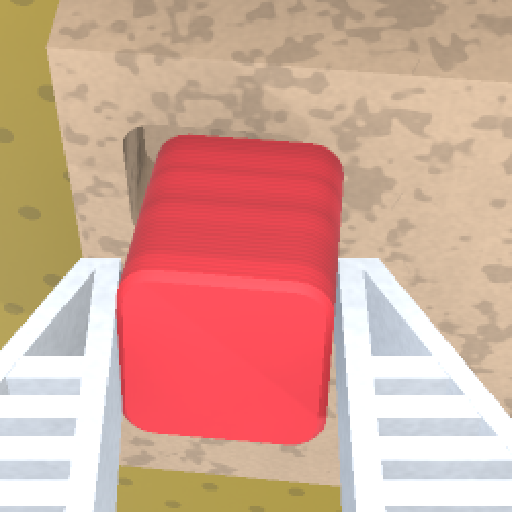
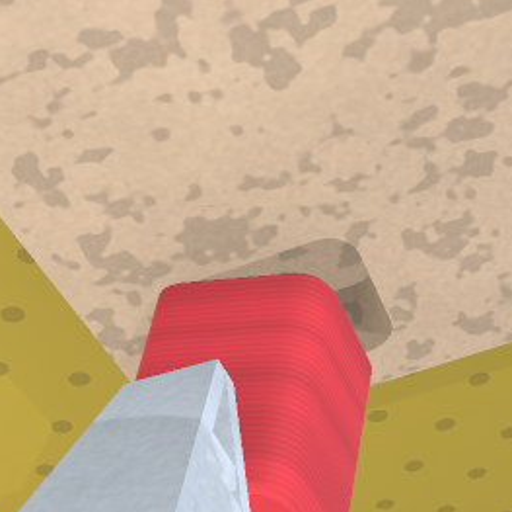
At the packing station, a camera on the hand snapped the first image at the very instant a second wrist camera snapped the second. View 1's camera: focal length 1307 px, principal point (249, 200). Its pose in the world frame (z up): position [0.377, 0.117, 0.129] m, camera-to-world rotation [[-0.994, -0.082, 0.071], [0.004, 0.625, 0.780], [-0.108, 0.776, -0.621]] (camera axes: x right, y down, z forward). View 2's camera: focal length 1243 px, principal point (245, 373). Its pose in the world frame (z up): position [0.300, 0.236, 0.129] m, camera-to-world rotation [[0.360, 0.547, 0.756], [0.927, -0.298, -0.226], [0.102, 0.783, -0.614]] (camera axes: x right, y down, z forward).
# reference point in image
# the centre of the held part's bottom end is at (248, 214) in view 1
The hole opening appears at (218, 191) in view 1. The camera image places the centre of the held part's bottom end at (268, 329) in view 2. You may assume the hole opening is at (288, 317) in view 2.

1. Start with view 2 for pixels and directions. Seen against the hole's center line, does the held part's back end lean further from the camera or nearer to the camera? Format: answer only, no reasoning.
Further

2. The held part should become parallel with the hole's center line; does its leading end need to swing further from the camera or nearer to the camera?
Further

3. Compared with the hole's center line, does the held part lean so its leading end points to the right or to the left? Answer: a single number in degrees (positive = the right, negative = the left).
+17.3

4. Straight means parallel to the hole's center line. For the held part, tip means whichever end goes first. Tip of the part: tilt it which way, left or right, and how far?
17.3° to the left

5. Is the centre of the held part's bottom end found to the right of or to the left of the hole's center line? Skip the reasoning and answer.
Left

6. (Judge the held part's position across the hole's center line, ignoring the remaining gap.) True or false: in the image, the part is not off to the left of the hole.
False

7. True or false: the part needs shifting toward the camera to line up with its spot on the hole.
False
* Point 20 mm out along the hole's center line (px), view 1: (190, 370)
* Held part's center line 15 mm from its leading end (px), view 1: (231, 314)
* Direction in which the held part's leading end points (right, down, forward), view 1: [0.10, -0.55, 0.83]
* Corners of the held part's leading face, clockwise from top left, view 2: (158, 284), (321, 270), (373, 373), (222, 380)
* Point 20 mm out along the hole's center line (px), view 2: (316, 492)
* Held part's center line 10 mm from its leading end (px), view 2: (248, 421)
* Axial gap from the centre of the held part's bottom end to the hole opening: 3 mm
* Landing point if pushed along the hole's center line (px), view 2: (263, 301)
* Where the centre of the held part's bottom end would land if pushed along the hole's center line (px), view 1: (252, 185)

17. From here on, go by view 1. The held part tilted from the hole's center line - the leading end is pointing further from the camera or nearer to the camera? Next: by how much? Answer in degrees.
17.7° further

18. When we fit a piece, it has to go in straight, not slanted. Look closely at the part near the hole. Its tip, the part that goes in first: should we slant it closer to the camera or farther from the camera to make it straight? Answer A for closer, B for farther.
A
